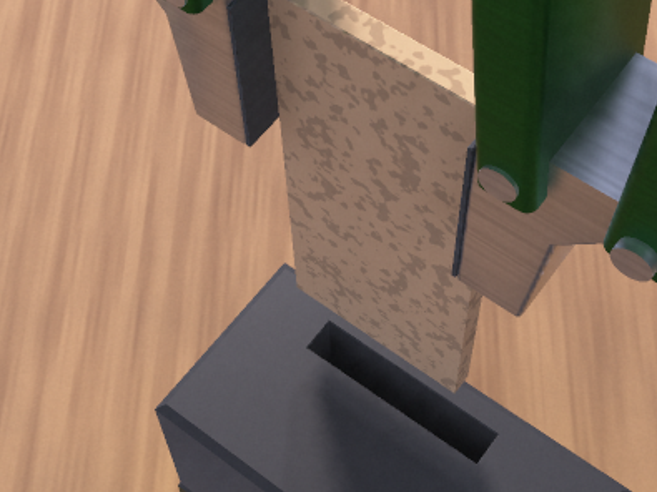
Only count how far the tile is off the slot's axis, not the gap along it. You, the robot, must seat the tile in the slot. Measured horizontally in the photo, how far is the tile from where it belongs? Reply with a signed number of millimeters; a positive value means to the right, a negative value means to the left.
-3.8 mm

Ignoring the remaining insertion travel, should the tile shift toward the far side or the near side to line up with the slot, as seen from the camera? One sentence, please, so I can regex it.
It should shift toward the near side.

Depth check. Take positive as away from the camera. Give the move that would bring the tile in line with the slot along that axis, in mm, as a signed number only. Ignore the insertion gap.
-7.0

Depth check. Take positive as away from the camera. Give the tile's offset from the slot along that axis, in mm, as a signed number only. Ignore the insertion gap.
+7.0
